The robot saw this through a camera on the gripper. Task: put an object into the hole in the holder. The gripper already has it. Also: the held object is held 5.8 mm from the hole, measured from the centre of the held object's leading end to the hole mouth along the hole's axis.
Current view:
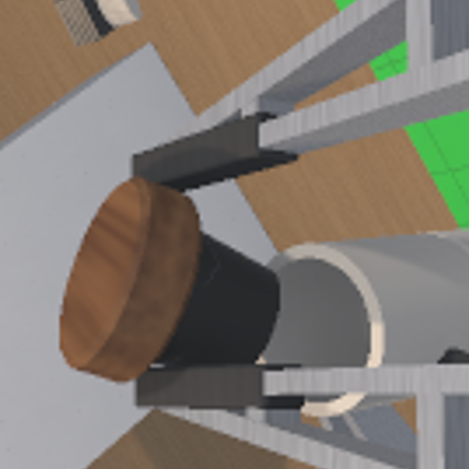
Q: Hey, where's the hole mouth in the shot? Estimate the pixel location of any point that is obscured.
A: (310, 330)
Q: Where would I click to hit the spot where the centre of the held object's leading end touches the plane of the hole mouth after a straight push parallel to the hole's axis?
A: (275, 319)
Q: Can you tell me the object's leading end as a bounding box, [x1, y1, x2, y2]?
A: [217, 268, 280, 378]
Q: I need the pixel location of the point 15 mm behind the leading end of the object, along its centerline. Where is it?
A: (157, 291)
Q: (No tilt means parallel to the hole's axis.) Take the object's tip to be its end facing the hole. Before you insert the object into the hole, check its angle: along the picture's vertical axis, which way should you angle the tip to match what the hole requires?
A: Up
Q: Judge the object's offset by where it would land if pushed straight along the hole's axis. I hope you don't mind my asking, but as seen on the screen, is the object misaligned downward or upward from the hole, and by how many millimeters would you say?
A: Upward, 2 mm
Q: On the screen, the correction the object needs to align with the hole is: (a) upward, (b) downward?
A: (b) downward
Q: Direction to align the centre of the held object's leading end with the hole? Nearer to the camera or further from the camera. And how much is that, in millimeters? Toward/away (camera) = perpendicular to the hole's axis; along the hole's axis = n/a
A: 6 mm nearer
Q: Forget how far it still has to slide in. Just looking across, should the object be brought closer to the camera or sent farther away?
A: closer
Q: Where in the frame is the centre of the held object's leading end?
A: (247, 323)
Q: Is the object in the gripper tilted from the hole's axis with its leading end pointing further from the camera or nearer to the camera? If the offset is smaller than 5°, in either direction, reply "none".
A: nearer
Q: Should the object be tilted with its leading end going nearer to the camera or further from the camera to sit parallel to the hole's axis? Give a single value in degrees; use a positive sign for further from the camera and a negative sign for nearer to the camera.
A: 15.4
